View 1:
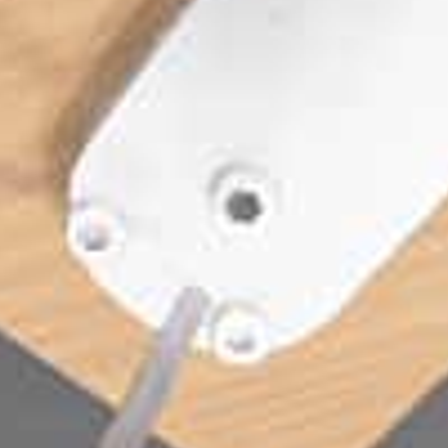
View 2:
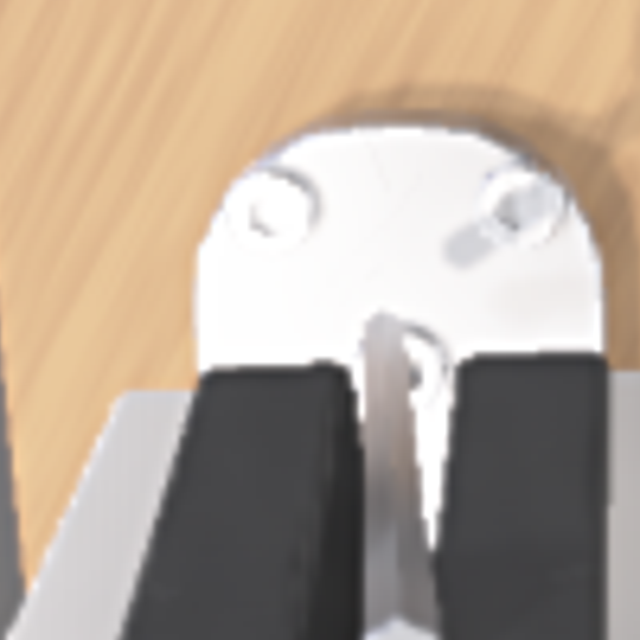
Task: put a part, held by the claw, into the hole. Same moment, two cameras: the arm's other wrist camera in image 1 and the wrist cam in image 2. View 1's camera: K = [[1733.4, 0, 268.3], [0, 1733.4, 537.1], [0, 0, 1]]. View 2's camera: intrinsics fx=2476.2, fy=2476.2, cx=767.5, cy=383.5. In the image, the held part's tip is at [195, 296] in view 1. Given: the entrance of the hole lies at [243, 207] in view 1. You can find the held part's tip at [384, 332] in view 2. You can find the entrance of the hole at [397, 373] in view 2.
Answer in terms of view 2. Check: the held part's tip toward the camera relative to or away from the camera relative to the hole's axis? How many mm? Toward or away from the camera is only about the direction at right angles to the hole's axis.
toward, 4.9 mm

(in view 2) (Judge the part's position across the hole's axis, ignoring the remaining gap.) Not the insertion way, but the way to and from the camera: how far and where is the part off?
4.9 mm too close to the camera

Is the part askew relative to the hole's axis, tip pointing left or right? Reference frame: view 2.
left

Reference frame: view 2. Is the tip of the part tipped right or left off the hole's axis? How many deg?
left, 3 deg

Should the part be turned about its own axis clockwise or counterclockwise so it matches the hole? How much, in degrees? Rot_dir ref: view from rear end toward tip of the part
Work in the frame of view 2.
Hard to tell from this view: somewhere between 30 deg clockwise and 2 deg counterclockwise. I'd look again from closer, or from another side.

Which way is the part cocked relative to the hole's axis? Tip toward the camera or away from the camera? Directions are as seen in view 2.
away
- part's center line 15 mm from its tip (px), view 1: [146, 396]
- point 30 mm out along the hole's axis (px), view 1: [189, 400]
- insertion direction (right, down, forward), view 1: [0.12, -0.62, 0.77]
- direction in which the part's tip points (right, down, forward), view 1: [0.23, -0.63, 0.74]
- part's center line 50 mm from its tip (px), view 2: [396, 531]
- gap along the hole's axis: 8.4 mm
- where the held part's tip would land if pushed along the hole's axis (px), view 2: [391, 299]
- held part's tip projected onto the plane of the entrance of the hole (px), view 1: [210, 247]
